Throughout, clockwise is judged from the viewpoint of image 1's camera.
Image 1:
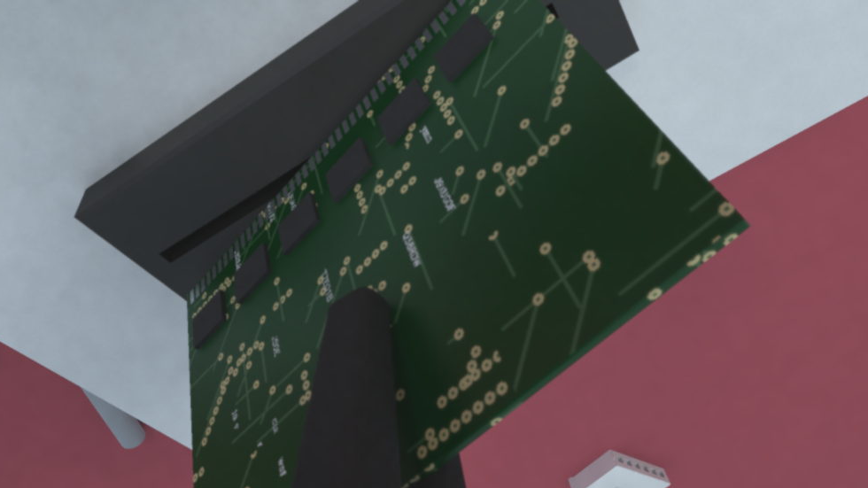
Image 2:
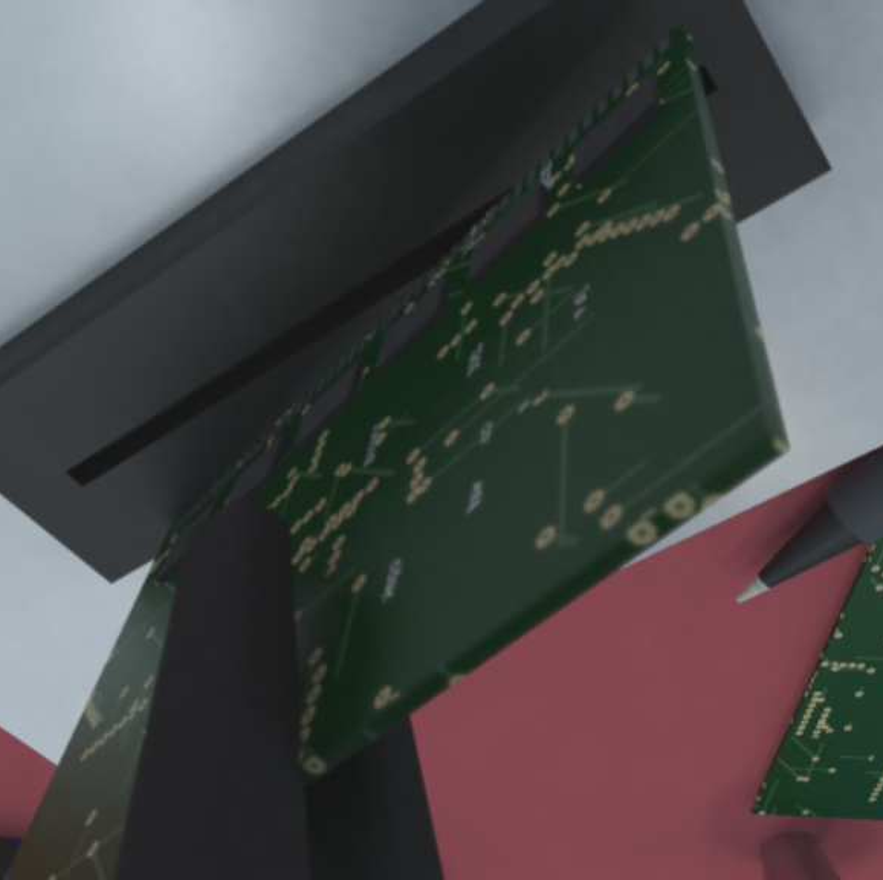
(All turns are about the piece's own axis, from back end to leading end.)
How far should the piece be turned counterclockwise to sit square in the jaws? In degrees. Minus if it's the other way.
-11
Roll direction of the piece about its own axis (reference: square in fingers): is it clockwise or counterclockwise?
Counterclockwise
